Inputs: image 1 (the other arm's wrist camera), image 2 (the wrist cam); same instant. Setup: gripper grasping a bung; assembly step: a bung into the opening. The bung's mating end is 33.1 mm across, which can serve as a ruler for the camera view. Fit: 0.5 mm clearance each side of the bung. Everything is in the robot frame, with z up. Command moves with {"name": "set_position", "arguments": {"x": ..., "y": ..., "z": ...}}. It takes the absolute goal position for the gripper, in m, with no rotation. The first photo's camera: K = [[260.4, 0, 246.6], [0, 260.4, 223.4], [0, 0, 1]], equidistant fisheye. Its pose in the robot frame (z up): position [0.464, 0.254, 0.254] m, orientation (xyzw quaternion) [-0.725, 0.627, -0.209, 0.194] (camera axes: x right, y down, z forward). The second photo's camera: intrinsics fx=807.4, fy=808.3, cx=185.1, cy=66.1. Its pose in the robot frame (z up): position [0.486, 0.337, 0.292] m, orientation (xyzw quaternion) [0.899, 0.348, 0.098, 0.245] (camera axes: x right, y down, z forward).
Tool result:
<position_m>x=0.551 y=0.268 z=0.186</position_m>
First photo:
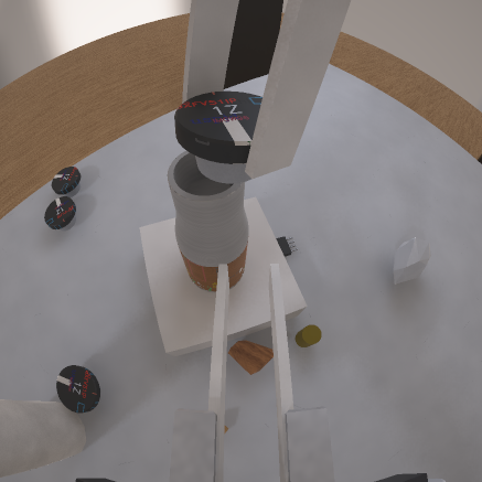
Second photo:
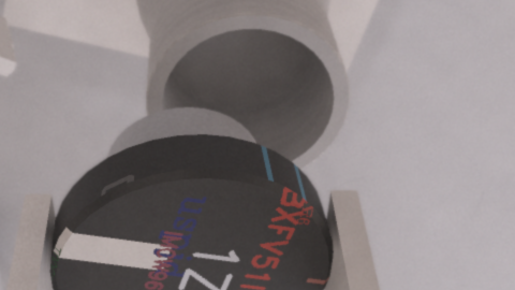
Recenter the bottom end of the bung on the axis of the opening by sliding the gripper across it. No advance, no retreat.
{"name": "set_position", "arguments": {"x": 0.557, "y": 0.281, "z": 0.186}}

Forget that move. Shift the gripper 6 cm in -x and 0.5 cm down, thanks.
{"name": "set_position", "arguments": {"x": 0.491, "y": 0.268, "z": 0.181}}
